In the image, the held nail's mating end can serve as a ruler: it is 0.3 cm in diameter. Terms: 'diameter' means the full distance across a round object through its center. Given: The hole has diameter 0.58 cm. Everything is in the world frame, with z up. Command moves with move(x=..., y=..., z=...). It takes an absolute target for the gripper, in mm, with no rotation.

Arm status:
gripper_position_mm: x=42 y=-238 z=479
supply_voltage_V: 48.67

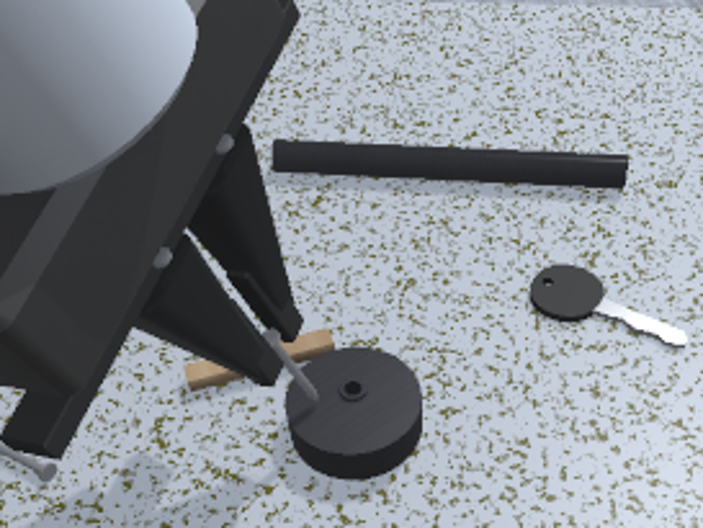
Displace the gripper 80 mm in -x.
move(x=-38, y=-238, z=479)
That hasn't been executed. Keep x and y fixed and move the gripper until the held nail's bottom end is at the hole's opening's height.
move(x=42, y=-238, z=479)
